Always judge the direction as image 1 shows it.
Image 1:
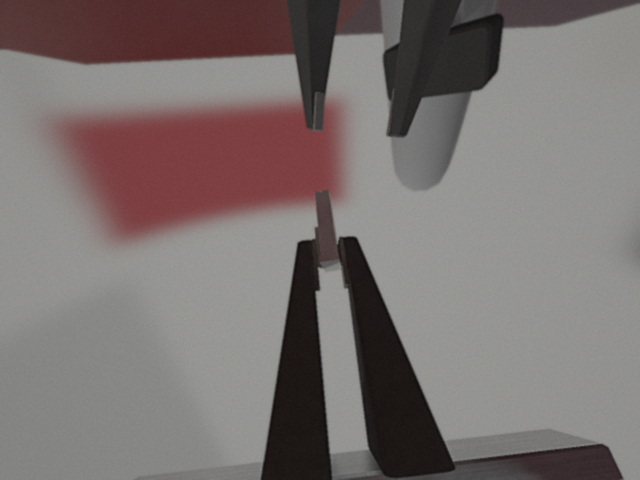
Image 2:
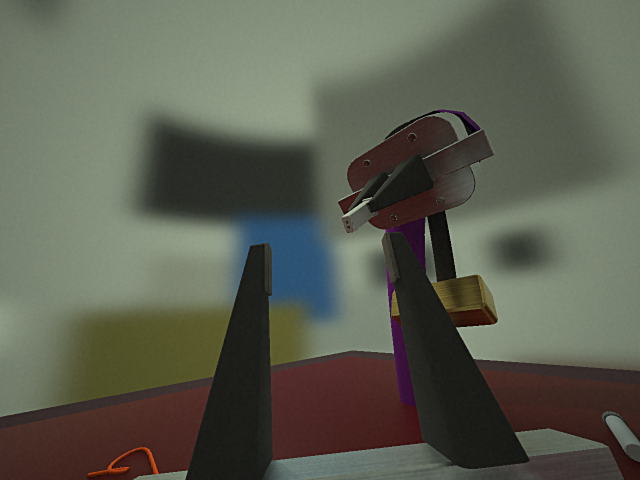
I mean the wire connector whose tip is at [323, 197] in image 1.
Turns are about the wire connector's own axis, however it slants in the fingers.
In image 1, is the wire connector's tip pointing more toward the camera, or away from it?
Away

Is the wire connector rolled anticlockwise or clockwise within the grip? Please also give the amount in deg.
Anticlockwise, 10°
